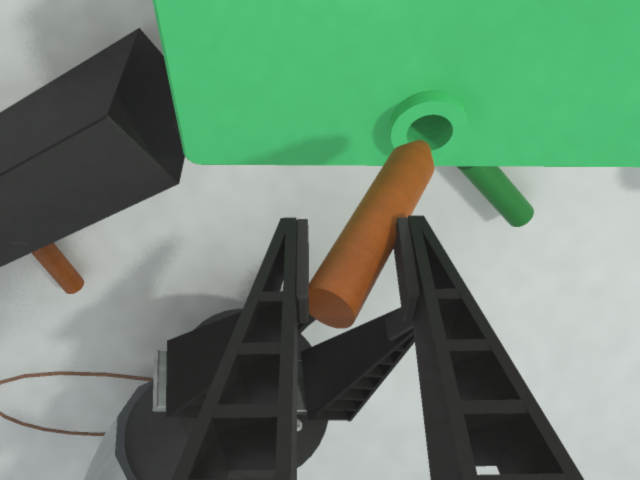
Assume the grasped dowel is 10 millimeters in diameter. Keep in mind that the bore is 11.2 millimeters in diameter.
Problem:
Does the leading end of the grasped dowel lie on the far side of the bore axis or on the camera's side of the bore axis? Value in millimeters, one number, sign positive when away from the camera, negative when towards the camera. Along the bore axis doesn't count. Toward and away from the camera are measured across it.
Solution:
-6.7
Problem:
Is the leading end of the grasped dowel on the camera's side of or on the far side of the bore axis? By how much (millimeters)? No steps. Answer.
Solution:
Camera's side, 6.7 mm
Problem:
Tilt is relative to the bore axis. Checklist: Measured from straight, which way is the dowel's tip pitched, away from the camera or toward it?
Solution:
The tip is pitched 10° away from the camera.
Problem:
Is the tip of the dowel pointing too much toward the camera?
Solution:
No
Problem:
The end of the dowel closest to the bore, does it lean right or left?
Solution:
It leans right.
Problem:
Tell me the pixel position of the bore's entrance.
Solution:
(429, 133)
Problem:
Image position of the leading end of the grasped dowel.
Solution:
(421, 148)
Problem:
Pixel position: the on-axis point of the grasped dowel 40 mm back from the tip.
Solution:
(348, 273)
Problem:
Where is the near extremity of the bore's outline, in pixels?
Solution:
(426, 115)
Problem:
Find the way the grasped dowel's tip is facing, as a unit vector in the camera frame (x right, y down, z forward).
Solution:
[0.44, -0.65, 0.62]
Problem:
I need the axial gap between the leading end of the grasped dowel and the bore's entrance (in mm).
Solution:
12.2 mm
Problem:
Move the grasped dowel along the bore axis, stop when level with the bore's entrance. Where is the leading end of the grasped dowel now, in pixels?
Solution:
(414, 114)
